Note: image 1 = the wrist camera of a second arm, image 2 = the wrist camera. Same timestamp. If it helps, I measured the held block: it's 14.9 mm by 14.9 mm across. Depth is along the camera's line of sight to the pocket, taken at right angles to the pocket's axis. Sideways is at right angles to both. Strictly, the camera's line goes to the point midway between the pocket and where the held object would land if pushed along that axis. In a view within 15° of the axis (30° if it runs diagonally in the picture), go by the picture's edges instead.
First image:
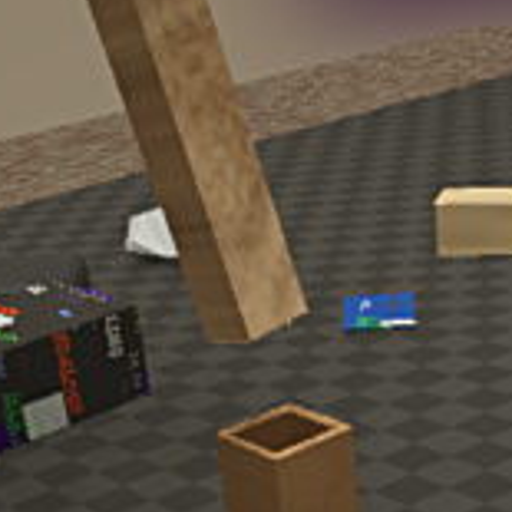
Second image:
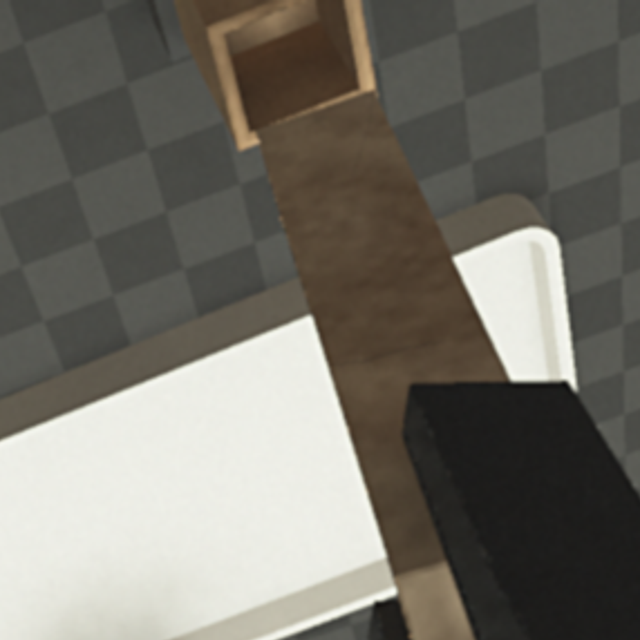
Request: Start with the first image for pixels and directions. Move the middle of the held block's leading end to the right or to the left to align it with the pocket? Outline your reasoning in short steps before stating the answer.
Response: Tip at (257, 327), pocket at (282, 429)
Gap along the axis ≈ 22.6 mm
Pushed straight in, it lands at (270, 432)
Its miss has a component of 12.5 px to the left
Scale that way ≈ 4.84 px/mm
Offset = 12.5 / 4.84 = 2.6 mm
So: Right

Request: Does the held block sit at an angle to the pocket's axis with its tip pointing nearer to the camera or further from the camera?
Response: Nearer

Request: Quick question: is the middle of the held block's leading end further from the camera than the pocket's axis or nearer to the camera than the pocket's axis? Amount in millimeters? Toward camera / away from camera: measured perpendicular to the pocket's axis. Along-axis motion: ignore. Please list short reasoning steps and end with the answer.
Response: The first image: tip at (257, 327), pocket at (282, 429)
The second image: tip at (327, 162), pocket at (295, 64)
Let g be the gap along the axis, d the offset away from the first image's camera, and s the offset to the right in the first image
s ≈ -2.6 mm
In the first image it looks 20.5 mm out along the axis: 0.92 g + 0.39 d = 20.5
In the second image it looks 12.2 mm out along the axis: 0.59 g - 0.52 d + 0.62 s = 12.2
Solving: g = 22.6 mm, d = -0.9 mm
So: Nearer, 0.9 mm

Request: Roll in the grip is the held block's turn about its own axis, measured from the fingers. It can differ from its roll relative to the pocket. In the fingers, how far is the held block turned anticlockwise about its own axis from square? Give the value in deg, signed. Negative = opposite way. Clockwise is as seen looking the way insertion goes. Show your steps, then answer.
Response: Across its tip, its midline runs from (229, 341) to (285, 312)
Square in the fingers, that would run from (223, 341) to (291, 313)
So it's rolled about 20° anticlockwise
So: 20
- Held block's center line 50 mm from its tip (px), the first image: (170, 70)
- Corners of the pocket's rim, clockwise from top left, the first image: (227, 432), (288, 407), (338, 426), (276, 452)
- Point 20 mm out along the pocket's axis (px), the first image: (271, 336)
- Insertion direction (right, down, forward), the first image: [0.09, 0.86, 0.50]
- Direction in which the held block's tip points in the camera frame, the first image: [0.30, 0.86, 0.41]
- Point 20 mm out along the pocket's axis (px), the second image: (342, 147)
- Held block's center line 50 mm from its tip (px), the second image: (409, 375)
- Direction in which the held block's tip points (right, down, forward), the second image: [-0.03, -0.64, 0.77]
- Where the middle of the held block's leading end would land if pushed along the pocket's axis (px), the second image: (275, 68)
